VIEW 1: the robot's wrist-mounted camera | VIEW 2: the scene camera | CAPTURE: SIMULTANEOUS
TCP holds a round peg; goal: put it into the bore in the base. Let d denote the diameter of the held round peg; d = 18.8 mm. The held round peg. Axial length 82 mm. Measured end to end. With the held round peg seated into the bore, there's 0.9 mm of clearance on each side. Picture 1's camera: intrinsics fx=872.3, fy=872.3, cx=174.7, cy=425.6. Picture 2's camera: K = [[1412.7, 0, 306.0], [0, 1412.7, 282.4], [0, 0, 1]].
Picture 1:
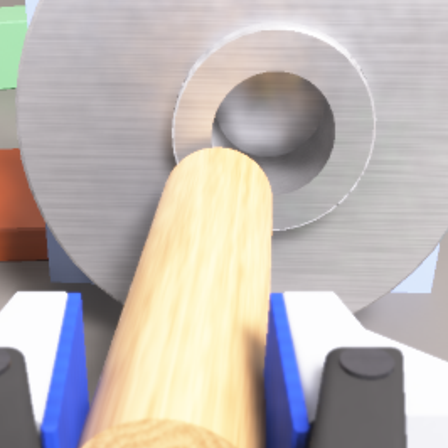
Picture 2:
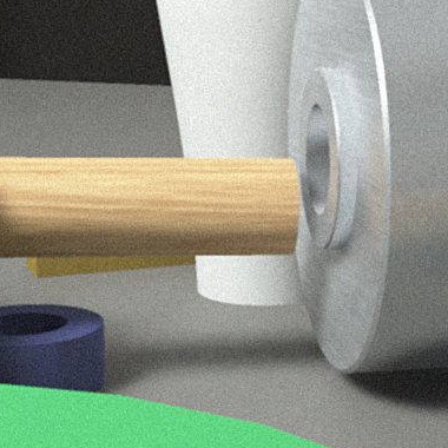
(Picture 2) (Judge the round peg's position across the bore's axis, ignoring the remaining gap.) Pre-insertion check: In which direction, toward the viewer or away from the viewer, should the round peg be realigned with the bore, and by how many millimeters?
Toward the viewer, 11 mm
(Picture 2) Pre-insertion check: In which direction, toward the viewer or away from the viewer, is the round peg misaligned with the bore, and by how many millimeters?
Away from the viewer, 11 mm
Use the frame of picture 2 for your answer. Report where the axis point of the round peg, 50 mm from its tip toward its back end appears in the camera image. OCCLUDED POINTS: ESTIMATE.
[28, 207]
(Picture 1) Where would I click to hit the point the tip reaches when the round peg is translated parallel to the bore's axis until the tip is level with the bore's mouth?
[217, 195]
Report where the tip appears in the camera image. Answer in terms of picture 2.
[290, 206]
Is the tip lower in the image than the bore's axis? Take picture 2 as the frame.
Yes
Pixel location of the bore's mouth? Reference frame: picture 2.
[317, 159]
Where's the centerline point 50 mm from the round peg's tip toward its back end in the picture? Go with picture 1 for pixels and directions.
[192, 340]
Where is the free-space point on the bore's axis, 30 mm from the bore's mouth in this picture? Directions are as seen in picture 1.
[279, 202]
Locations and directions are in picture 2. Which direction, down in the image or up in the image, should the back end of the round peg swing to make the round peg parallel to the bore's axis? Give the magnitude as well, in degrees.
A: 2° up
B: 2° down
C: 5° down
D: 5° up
B
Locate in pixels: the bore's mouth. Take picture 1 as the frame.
[272, 136]
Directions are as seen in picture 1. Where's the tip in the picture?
[217, 202]
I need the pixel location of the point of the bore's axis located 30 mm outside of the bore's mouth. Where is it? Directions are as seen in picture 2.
[157, 164]
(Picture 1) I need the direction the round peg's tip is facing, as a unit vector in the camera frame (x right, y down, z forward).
[0.10, -0.55, 0.83]
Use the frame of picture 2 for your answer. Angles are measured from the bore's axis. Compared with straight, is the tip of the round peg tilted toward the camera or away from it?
The tip is tilted 2° toward the camera.
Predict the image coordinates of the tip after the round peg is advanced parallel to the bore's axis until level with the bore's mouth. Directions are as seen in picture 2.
[307, 206]
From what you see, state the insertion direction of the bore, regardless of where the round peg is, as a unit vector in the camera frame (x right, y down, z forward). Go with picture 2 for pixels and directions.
[0.98, -0.05, 0.21]
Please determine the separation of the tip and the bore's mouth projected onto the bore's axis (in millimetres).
3 mm
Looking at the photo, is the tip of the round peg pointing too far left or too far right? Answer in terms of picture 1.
It's pointing too far right.
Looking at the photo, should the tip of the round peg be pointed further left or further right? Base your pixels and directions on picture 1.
It should be pointed further left.
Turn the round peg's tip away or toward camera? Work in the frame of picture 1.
toward
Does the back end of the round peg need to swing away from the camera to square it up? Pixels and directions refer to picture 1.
Yes
